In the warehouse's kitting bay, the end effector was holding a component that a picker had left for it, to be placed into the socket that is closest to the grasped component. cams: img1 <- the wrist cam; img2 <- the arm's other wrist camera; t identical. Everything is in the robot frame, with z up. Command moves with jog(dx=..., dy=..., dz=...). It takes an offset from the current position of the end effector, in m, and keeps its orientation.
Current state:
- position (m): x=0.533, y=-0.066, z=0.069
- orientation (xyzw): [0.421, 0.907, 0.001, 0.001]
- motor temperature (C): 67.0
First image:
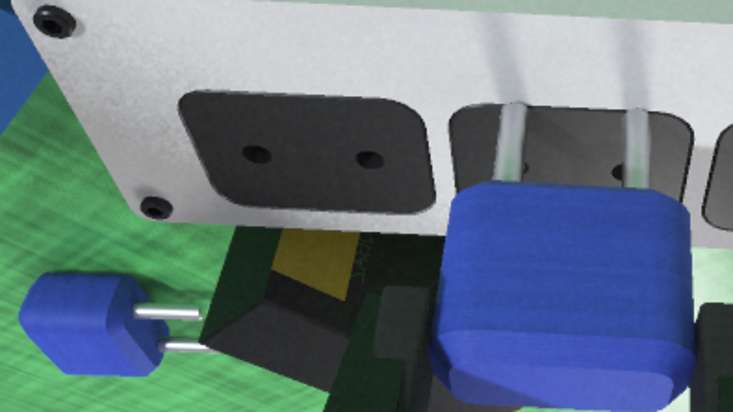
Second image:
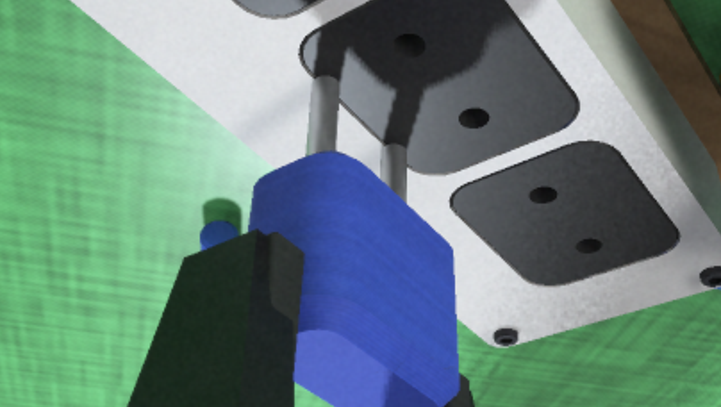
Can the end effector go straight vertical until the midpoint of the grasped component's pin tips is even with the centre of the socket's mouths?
jog(dx=0.000, dy=0.000, dz=0.000)
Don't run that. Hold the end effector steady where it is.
jog(dx=0.000, dy=0.000, dz=0.000)
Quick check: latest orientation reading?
[0.421, 0.907, 0.001, 0.001]
